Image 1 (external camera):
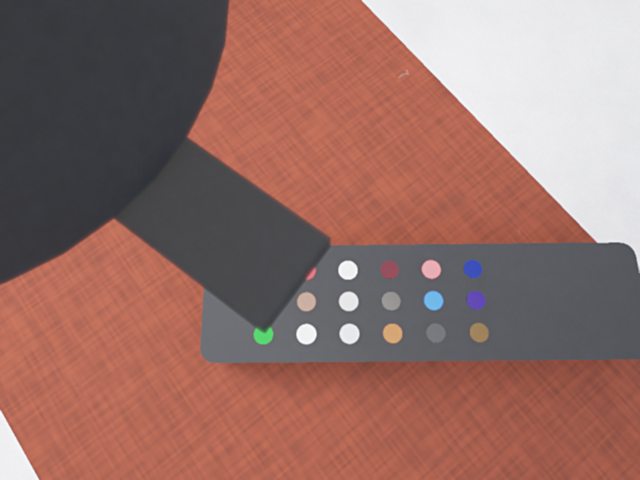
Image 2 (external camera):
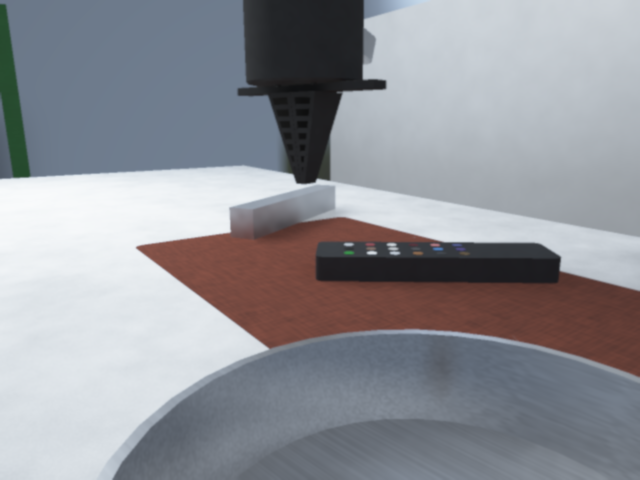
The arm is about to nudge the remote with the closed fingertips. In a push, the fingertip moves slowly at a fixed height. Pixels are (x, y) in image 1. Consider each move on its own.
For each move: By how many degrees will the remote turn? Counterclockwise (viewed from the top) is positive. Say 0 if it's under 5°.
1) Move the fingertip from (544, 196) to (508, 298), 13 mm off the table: -17
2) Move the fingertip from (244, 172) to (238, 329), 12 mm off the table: 21
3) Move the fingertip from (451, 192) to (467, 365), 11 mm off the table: -34
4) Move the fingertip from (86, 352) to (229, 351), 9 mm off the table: 0
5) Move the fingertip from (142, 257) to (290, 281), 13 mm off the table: 0
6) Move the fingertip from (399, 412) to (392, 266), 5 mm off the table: -30
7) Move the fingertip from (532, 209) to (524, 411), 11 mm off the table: -41
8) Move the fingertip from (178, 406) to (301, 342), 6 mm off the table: -11
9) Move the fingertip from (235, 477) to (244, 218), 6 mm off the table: -34
